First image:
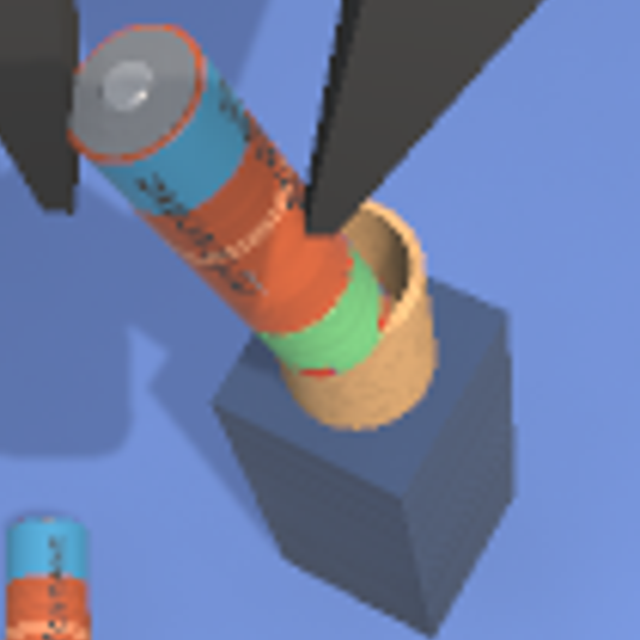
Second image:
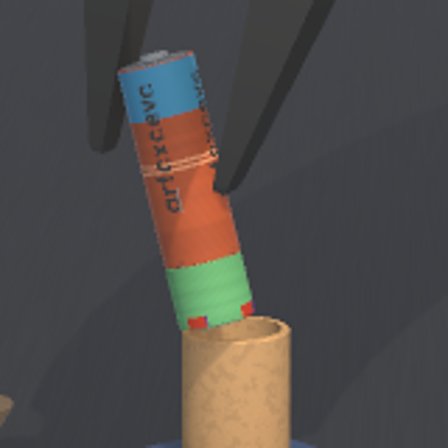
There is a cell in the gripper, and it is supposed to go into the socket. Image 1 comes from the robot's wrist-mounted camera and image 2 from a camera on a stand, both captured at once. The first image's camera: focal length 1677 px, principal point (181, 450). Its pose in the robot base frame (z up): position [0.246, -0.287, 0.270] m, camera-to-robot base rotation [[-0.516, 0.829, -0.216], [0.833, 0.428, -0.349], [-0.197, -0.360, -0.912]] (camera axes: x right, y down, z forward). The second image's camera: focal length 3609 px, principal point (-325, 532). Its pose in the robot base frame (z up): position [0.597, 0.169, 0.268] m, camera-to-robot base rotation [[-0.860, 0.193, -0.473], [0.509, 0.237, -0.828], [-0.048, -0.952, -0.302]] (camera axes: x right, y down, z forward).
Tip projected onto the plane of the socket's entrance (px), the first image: (332, 332)
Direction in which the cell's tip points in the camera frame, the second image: [0.26, 0.95, 0.17]
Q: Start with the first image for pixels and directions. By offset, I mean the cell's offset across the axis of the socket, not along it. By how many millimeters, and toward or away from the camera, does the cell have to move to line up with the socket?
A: 8 mm away from the camera.
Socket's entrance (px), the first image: (337, 270)
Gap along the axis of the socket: 3 mm
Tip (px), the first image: (329, 320)
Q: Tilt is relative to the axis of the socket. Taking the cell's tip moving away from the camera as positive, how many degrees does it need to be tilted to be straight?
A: 3.4°
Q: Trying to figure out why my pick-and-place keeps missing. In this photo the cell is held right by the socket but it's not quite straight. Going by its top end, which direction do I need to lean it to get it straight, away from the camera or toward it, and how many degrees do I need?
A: Toward the camera, 3.4°
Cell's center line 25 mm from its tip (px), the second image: (186, 191)
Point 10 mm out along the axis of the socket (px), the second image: (235, 276)
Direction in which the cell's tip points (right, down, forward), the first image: [0.43, 0.34, 0.84]
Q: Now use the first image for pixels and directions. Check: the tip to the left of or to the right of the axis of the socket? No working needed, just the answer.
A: Left
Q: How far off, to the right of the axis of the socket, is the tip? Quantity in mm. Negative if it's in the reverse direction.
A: -2
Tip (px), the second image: (217, 321)
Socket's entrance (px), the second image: (235, 328)
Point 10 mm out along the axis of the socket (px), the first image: (327, 229)
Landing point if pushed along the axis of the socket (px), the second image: (217, 338)
